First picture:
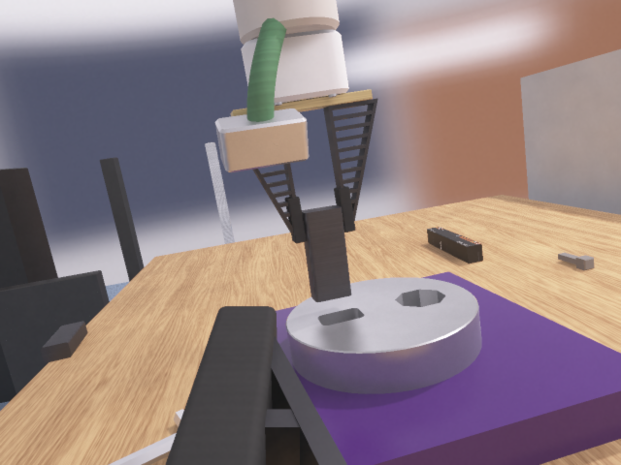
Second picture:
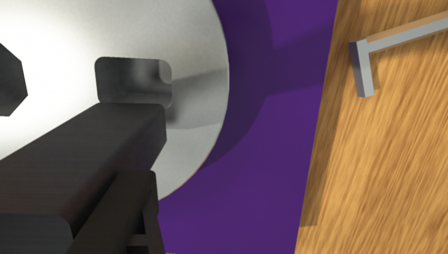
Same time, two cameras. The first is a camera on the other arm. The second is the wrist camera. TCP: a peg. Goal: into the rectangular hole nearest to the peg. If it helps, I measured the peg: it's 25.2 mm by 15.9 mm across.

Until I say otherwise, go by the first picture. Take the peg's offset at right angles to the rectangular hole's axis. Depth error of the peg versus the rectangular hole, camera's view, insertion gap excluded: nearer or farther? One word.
farther
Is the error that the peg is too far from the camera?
Yes
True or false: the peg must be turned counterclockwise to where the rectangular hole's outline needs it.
False
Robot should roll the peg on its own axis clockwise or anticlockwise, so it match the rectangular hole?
clockwise
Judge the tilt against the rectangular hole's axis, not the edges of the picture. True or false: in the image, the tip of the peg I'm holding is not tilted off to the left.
False
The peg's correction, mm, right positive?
4.0 mm
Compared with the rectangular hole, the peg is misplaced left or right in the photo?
Left
